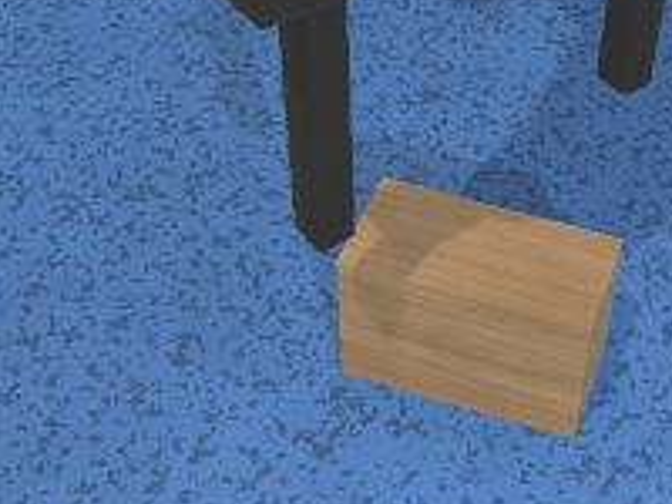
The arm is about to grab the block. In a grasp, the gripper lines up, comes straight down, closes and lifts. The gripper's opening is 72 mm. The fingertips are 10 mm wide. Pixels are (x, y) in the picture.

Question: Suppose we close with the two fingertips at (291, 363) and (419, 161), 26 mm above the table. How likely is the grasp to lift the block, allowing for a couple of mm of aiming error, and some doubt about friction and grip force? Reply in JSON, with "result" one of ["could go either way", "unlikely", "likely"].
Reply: {"result": "could go either way"}
